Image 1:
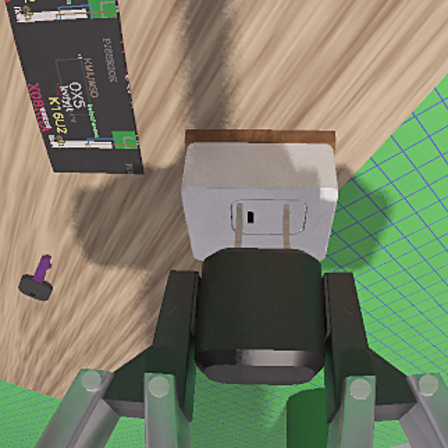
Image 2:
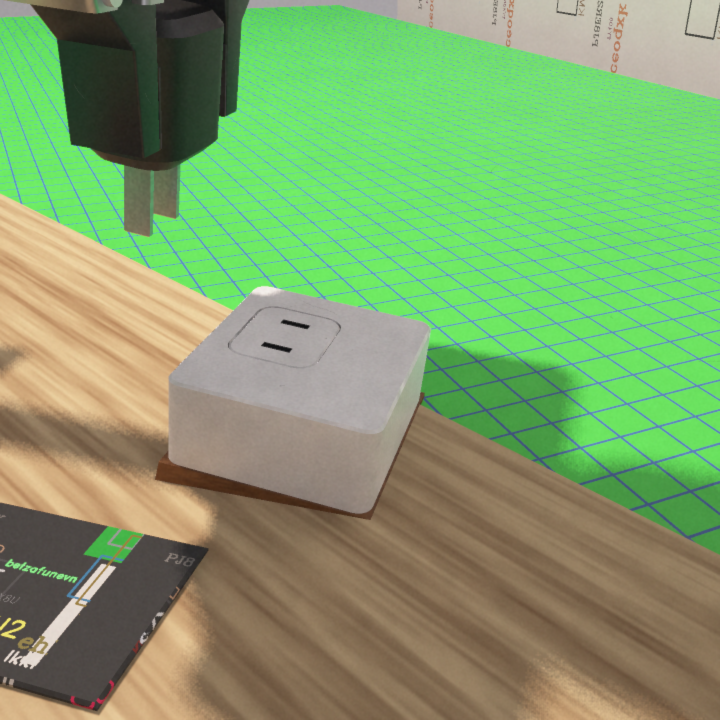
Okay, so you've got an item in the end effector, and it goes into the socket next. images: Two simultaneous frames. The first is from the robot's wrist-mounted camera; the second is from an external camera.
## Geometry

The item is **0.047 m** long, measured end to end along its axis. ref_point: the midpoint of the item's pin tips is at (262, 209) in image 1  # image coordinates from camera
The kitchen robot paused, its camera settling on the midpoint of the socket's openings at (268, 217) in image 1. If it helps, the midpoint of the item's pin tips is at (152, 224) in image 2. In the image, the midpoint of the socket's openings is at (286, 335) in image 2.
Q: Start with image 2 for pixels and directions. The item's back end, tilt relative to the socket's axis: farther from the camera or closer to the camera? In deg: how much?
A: Closer, 1°

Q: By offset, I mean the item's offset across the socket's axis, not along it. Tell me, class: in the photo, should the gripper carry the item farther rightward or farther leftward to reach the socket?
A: It should carry it farther rightward.

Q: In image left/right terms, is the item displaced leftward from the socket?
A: Yes

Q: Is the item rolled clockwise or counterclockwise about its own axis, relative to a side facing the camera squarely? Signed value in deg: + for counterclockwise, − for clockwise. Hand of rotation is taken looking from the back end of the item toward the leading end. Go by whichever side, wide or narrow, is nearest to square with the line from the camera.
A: -28

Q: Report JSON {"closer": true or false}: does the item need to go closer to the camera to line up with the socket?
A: {"closer": true}

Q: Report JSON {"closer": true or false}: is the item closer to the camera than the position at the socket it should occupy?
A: {"closer": false}

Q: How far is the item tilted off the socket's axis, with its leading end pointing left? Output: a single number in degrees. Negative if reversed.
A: 2

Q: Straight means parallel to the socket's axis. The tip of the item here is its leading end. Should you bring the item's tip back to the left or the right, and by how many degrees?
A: The right, 2°

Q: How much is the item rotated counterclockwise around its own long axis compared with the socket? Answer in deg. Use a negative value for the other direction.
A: 0
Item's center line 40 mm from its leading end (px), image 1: (260, 347)
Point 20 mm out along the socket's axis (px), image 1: (268, 265)
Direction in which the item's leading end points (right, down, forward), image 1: [0.02, -0.78, 0.63]
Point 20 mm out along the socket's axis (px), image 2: (292, 257)
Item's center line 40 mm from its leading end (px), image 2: (155, 43)
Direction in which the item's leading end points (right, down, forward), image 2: [-0.14, 0.85, 0.51]
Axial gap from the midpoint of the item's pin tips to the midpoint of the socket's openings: 21.6 mm
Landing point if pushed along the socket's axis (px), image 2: (153, 308)
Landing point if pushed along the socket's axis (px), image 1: (263, 153)
